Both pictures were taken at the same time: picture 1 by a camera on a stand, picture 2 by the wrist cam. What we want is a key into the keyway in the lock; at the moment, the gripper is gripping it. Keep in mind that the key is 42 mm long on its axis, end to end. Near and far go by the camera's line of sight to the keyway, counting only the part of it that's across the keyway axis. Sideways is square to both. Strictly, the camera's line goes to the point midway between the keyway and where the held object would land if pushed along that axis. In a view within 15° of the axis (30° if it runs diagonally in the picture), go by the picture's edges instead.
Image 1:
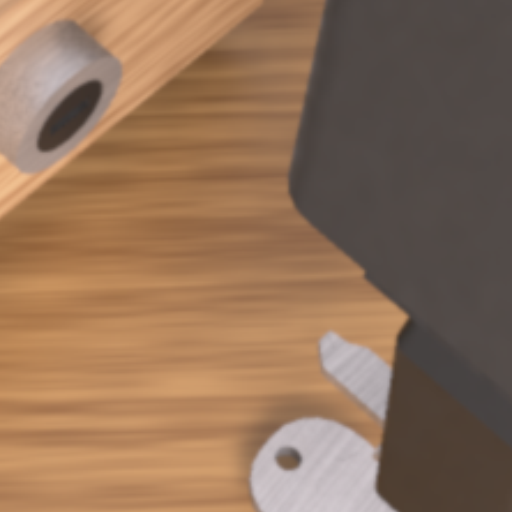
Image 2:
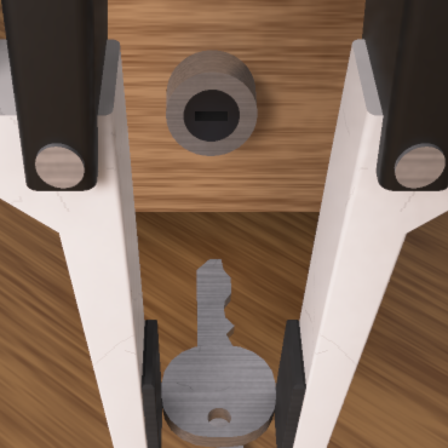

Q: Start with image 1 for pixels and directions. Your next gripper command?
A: It's lined up and straight, so slide it straight in.
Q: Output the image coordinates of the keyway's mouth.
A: [69, 115]
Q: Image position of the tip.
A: [323, 339]
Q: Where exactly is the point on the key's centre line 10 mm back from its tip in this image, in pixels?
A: [380, 388]
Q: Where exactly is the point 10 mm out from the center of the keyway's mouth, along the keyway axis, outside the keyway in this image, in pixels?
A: [119, 159]
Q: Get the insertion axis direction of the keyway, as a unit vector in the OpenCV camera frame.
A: [-0.67, -0.59, 0.45]
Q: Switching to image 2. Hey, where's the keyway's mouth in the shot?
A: [211, 116]
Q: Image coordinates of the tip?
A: [215, 262]
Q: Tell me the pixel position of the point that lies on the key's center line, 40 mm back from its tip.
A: [219, 432]
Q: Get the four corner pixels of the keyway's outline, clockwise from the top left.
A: [195, 111], [228, 111], [227, 121], [195, 121]
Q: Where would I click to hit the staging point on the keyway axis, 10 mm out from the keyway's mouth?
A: [212, 142]
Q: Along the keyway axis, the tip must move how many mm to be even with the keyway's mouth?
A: 49 mm
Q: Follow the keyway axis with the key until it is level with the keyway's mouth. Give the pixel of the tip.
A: [211, 116]
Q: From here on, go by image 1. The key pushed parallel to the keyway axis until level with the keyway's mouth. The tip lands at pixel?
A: [70, 115]
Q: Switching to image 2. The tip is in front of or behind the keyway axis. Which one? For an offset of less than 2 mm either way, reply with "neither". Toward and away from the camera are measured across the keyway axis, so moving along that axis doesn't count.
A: neither
